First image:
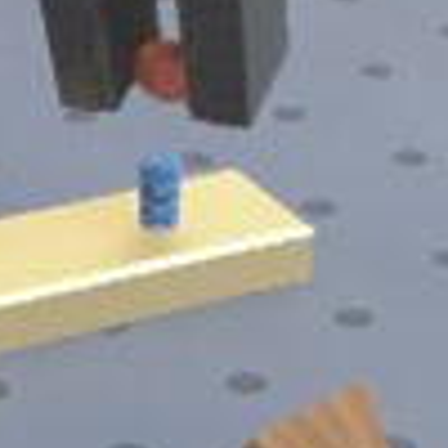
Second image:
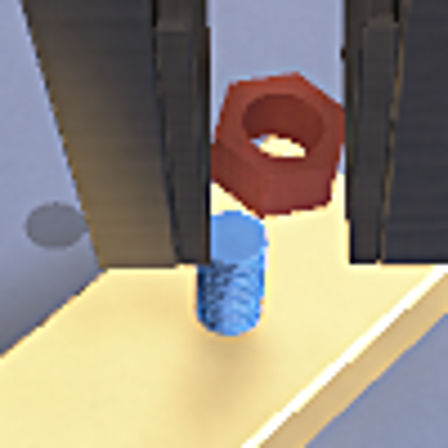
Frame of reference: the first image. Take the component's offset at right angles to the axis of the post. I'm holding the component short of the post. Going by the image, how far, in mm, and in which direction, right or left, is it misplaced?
2 mm, right
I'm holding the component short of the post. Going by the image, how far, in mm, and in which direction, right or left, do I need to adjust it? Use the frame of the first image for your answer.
2 mm, left
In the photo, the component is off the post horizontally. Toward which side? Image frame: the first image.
The right side
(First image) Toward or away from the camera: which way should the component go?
Away from the camera
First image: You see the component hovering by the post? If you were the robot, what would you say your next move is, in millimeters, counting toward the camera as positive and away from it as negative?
-4 mm
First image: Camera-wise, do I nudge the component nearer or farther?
farther
